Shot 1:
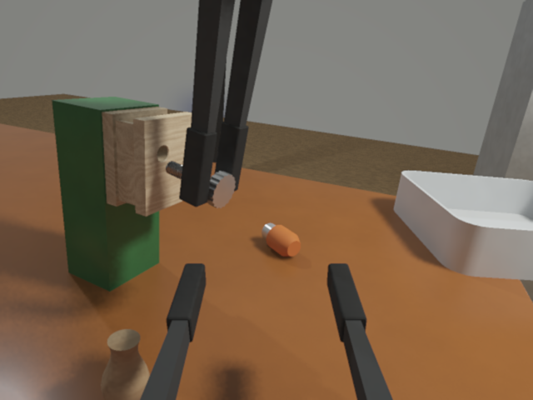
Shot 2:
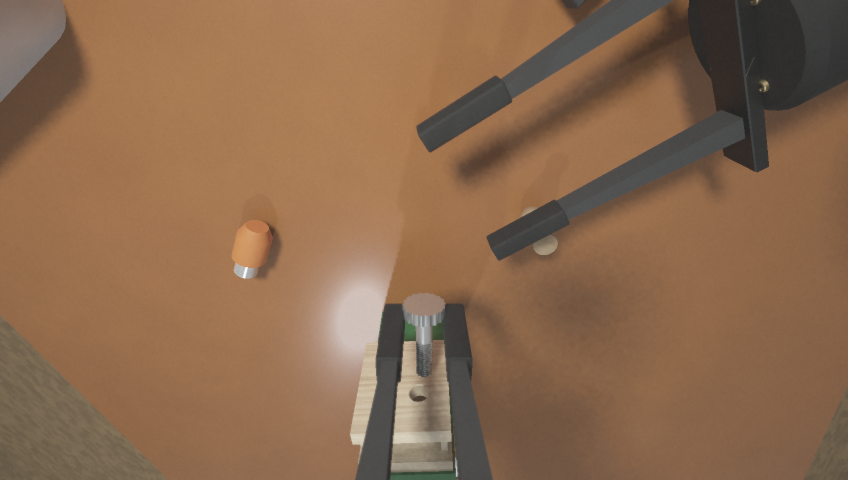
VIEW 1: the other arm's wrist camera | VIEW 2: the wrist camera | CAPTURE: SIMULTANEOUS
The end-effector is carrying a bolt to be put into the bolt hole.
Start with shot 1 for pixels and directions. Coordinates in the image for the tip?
(170, 167)

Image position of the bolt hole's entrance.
(163, 153)

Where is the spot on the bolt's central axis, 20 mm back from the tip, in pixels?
(197, 179)

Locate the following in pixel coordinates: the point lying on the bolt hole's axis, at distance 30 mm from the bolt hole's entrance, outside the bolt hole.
(206, 164)

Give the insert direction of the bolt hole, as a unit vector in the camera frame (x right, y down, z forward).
[-0.88, -0.24, 0.41]

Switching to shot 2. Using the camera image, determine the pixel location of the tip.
(424, 372)

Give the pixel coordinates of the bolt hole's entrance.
(418, 392)

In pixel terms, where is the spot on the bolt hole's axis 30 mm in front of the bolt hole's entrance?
(414, 348)

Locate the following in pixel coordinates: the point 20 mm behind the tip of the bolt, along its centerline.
(424, 338)

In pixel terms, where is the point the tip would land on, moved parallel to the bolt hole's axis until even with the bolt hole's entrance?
(425, 382)

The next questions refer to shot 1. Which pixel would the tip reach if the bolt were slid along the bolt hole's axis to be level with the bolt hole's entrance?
(159, 164)

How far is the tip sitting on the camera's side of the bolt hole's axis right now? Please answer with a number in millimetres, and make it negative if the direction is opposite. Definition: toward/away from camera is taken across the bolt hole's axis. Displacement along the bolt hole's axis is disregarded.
+1

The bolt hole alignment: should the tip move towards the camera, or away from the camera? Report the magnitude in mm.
1 mm away

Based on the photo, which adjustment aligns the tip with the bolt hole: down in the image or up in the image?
up

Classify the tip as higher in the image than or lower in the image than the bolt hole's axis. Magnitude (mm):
7 mm lower

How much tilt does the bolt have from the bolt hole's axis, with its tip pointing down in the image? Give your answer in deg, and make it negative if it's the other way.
-8

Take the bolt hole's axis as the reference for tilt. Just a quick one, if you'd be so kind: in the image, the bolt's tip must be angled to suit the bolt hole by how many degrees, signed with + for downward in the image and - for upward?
+8°

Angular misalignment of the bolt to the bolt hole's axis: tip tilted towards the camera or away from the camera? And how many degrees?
1° away

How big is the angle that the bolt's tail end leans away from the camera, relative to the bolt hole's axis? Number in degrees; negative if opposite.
-1

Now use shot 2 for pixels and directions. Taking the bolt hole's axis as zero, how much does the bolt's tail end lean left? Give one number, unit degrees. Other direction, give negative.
-4

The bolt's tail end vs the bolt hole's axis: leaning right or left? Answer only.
right
